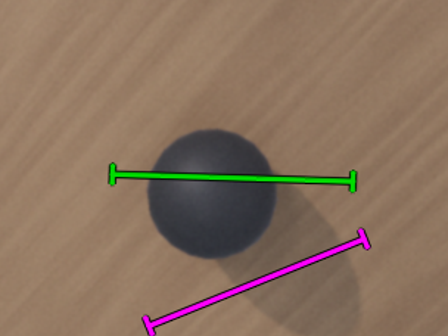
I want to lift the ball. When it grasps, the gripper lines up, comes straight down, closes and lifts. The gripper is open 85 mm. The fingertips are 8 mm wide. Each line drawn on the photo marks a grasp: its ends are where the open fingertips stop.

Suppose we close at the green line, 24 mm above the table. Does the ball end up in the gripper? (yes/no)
yes
